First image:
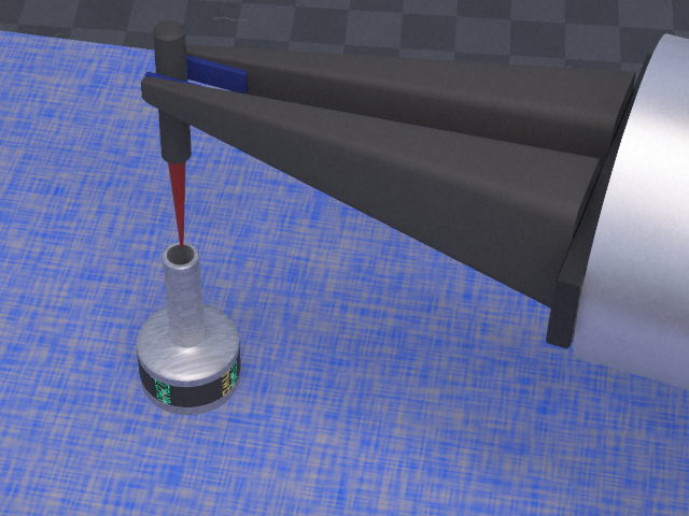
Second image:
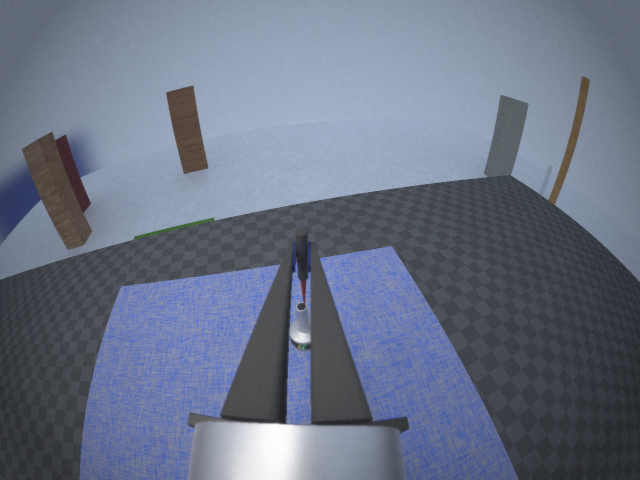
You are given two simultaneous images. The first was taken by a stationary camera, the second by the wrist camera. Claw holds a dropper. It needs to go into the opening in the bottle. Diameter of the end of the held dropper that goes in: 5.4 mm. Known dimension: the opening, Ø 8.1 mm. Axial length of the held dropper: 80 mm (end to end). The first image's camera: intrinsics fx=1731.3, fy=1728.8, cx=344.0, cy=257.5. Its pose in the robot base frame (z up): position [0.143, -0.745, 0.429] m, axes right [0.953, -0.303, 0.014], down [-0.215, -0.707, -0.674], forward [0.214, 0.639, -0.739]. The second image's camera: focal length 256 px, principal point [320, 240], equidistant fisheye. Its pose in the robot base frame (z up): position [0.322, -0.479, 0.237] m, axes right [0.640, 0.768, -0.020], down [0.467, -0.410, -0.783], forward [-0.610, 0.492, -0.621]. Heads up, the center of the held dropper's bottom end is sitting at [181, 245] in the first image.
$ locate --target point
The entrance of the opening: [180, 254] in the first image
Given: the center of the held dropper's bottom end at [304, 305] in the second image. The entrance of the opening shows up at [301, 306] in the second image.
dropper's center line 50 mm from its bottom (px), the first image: [174, 115]
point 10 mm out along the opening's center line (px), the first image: [178, 231]
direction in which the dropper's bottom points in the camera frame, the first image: [-0.03, 0.70, 0.71]
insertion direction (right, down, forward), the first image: [-0.01, 0.67, 0.74]
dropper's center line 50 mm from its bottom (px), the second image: [302, 263]
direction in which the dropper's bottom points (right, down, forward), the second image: [-0.02, 0.79, 0.62]
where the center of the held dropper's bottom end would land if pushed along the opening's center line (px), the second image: [304, 305]
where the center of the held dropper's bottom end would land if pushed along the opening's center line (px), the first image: [182, 248]
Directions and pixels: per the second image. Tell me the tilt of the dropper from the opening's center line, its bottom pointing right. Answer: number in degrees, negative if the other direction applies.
-2.1
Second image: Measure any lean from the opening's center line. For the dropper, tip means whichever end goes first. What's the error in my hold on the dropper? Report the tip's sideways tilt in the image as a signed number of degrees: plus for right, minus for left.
-2.1°
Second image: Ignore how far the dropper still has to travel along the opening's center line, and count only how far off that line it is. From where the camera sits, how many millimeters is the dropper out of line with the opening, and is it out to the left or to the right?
2.6 mm, to the right
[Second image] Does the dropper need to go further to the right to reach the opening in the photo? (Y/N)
N
